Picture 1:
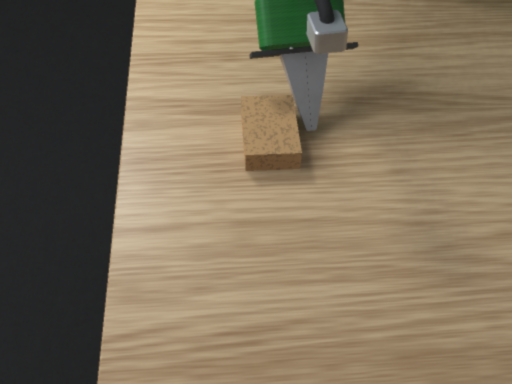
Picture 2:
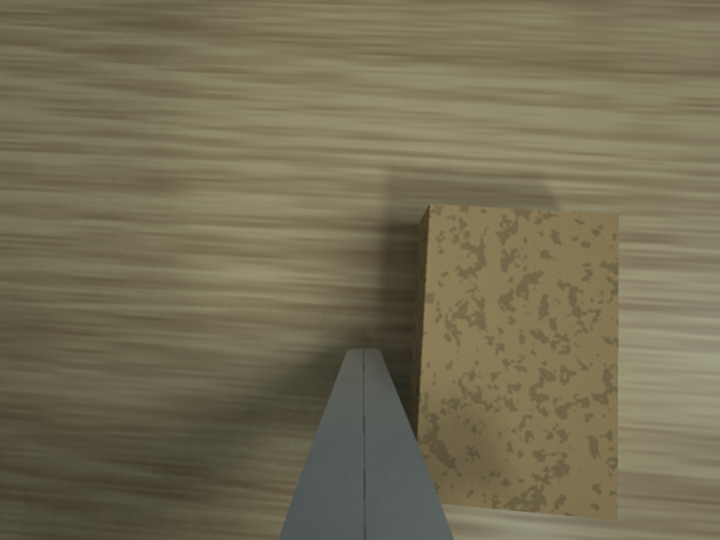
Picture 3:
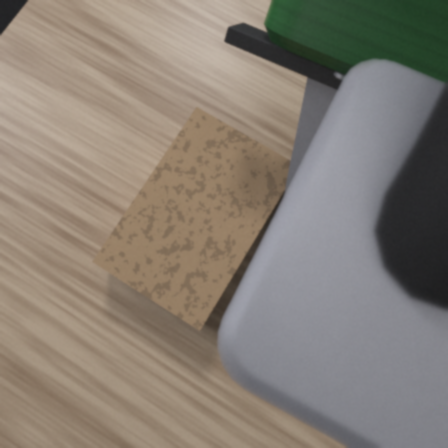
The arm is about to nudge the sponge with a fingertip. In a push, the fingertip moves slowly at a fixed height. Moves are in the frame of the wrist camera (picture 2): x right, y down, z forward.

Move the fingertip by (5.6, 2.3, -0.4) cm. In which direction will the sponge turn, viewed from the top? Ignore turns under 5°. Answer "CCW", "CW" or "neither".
CCW
